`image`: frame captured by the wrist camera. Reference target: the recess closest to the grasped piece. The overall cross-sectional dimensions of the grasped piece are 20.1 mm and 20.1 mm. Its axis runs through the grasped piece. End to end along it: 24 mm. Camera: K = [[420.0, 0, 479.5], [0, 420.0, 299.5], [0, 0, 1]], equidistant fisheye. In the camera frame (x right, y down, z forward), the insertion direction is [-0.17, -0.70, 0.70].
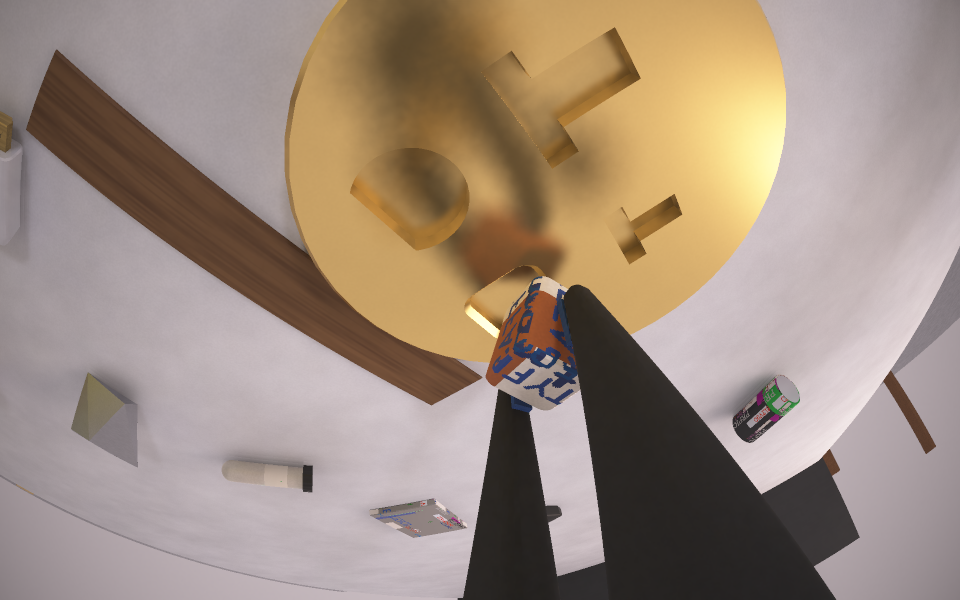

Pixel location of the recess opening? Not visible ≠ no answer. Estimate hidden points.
(516, 305)

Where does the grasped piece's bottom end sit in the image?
(551, 310)

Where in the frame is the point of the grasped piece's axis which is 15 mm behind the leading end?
(542, 352)

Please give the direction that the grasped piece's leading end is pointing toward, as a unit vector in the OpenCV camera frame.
[0.26, -0.67, 0.69]

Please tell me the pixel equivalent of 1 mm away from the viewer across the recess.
2.3

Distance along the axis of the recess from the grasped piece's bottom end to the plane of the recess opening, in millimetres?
7.1 mm

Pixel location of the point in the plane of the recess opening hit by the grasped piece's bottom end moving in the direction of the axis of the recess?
(544, 292)

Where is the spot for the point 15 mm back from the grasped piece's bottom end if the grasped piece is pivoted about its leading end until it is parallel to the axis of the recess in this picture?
(567, 353)

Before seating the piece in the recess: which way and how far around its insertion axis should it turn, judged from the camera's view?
clockwise 28°

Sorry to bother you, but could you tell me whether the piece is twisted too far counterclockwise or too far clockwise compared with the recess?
Counterclockwise

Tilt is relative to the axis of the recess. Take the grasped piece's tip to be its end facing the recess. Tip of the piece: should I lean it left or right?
Left.

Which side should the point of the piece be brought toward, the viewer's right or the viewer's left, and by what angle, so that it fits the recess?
The viewer's left, 23°

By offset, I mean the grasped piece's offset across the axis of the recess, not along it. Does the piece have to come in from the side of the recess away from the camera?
No

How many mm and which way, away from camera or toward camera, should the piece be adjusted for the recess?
1.1 mm away from the camera.

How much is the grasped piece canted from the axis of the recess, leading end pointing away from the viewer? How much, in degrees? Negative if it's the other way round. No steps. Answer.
9

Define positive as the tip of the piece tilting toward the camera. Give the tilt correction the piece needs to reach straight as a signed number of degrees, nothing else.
9
